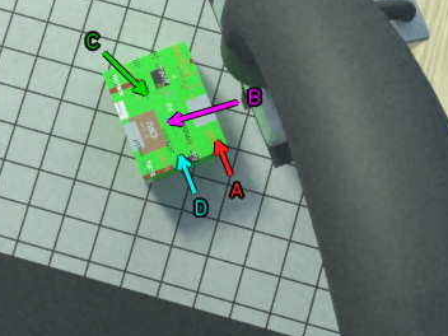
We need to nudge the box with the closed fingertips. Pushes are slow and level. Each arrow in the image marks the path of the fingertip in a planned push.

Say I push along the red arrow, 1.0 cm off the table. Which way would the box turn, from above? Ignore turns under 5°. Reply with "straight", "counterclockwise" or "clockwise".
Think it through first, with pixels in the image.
The push goes from (230, 174) to (217, 142).
In the image, it goes mostly up.
The center of mass is at (165, 113).
The push's line passes right of the center of mass.
Pushing up, right of the center of mass, turns it counterclockwise.
Answer: counterclockwise
